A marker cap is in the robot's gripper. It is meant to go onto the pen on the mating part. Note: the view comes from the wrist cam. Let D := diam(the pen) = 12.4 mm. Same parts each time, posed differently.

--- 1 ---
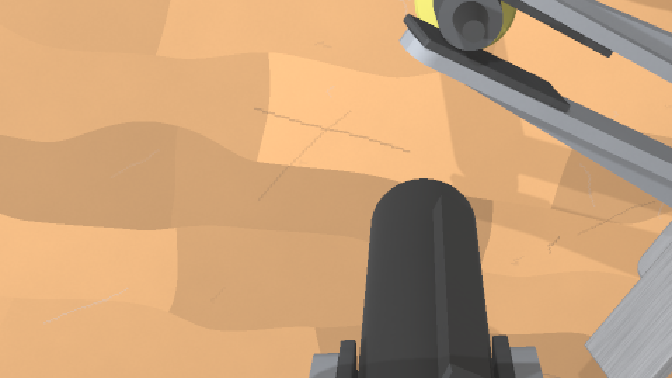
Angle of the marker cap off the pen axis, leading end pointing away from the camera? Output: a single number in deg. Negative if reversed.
-3
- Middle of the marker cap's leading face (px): (423, 226)
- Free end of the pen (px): (473, 31)
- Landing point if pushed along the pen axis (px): (421, 162)
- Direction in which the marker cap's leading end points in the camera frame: [0.00, -0.33, 0.94]

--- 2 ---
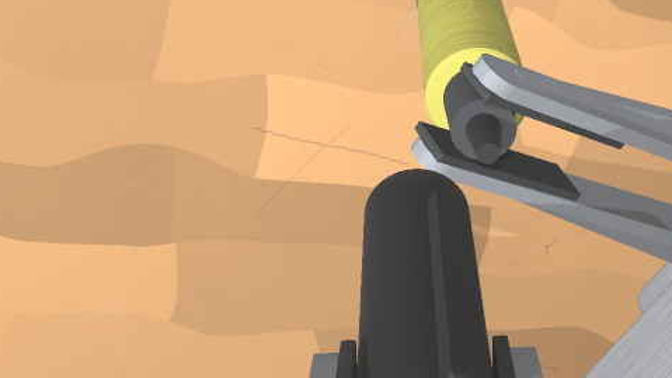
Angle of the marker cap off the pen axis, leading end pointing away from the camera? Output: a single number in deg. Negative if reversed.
0
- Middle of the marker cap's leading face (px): (416, 215)
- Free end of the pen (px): (488, 153)
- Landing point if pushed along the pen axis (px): (414, 159)
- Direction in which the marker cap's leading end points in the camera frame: [-0.02, -0.37, 0.93]

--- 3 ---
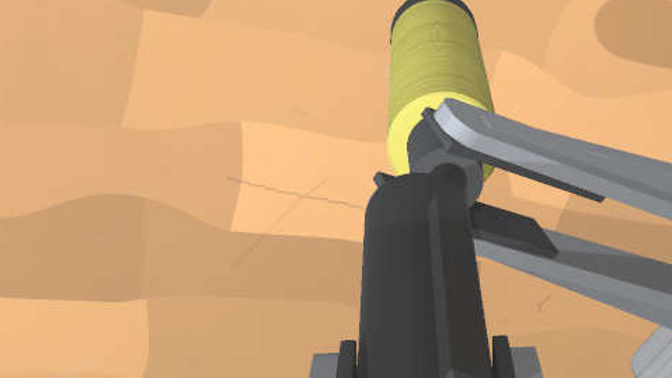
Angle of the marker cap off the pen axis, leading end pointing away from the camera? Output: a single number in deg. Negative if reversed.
-2
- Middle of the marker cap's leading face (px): (417, 219)
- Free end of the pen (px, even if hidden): (449, 207)
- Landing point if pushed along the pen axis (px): (417, 215)
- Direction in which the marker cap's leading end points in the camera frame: [-0.02, -0.36, 0.93]

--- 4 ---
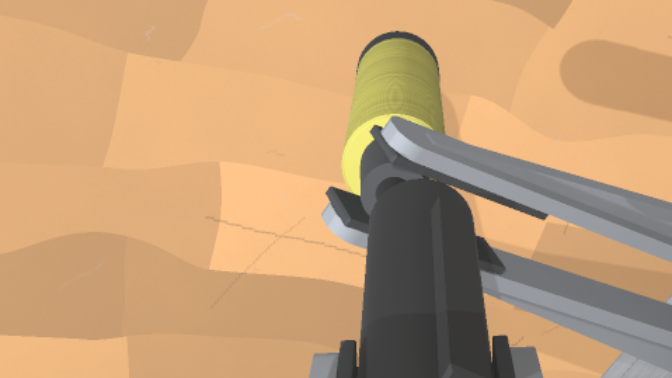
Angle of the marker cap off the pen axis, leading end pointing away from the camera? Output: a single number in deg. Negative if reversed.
-4
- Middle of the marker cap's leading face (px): (421, 226)
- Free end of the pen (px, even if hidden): (393, 215)
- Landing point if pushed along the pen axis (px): (420, 196)
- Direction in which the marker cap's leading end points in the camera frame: [-0.01, -0.33, 0.94]

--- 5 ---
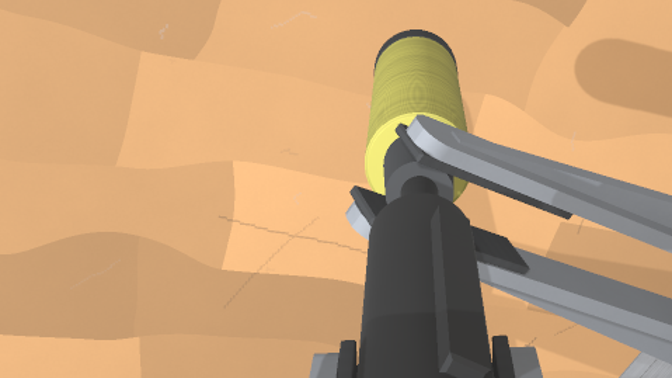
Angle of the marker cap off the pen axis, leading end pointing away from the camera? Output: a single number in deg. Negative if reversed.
0
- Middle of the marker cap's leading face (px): (421, 241)
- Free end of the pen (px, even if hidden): (420, 215)
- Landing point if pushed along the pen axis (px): (420, 215)
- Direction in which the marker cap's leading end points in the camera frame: [-0.01, -0.27, 0.96]

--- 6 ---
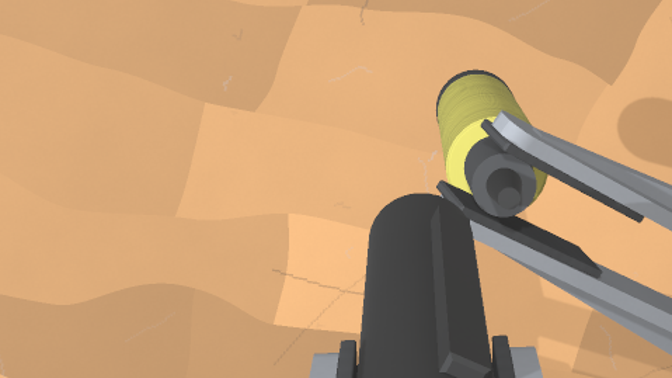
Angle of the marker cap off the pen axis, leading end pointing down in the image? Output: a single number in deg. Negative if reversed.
-7
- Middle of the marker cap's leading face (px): (421, 241)
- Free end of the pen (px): (509, 198)
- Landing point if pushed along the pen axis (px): (419, 208)
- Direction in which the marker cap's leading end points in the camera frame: [-0.01, -0.27, 0.96]

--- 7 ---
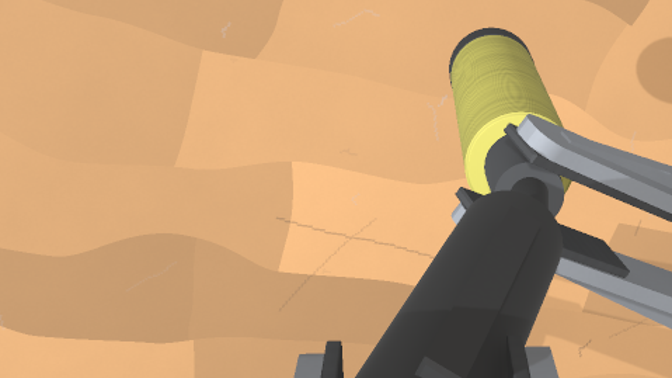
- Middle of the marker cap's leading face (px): (510, 239)
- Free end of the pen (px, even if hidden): (536, 217)
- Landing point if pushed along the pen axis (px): (506, 220)
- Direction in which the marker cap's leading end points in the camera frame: [0.29, -0.28, 0.92]

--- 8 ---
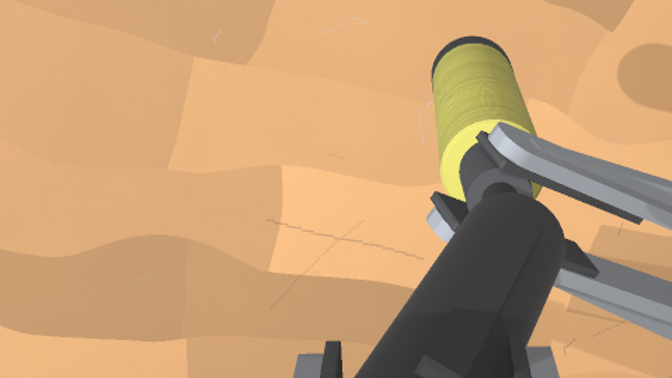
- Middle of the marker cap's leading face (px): (513, 241)
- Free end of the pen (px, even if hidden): (505, 220)
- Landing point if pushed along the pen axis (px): (504, 203)
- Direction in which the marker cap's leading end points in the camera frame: [0.30, -0.27, 0.92]
